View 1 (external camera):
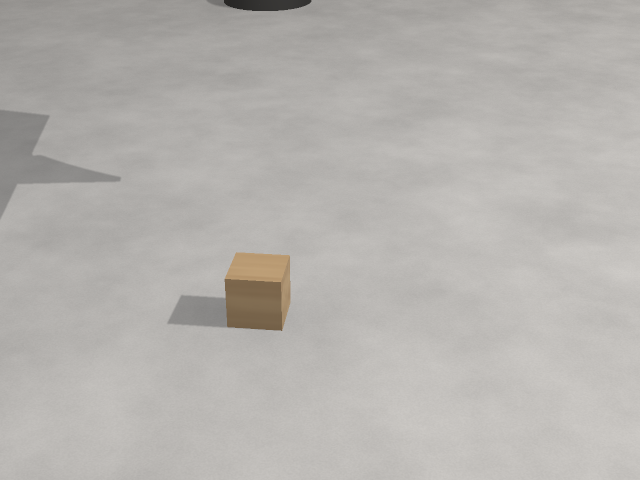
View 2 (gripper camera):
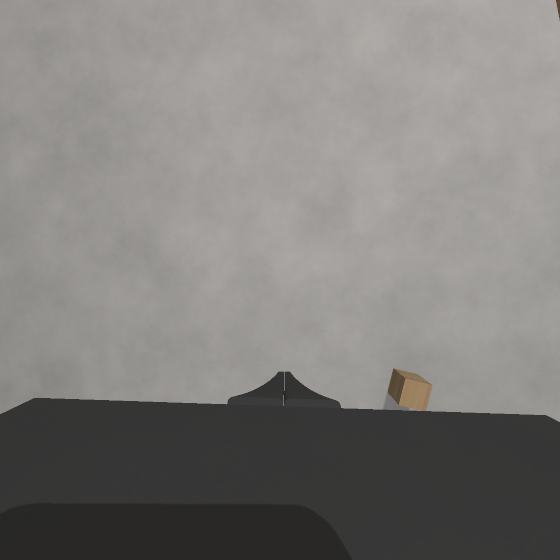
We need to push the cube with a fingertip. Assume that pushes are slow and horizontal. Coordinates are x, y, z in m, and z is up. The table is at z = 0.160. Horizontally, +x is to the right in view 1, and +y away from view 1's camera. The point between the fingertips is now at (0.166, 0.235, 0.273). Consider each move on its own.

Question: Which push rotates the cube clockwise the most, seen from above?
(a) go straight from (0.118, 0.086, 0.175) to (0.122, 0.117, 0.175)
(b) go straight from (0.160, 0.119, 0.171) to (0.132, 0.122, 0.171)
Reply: (a)

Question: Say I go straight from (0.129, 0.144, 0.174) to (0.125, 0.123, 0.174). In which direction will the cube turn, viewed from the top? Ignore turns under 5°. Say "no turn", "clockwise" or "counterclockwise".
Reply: counterclockwise

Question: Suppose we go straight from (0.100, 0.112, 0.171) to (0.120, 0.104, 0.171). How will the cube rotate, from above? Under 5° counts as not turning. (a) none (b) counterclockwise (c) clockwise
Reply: b

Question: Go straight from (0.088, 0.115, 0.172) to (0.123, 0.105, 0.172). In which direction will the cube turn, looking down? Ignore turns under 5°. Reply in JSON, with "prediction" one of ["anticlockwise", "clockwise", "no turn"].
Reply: {"prediction": "anticlockwise"}

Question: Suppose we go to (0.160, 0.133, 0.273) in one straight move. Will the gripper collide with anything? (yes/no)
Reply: no

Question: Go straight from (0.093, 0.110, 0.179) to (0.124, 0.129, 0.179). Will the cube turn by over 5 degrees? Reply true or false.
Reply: true
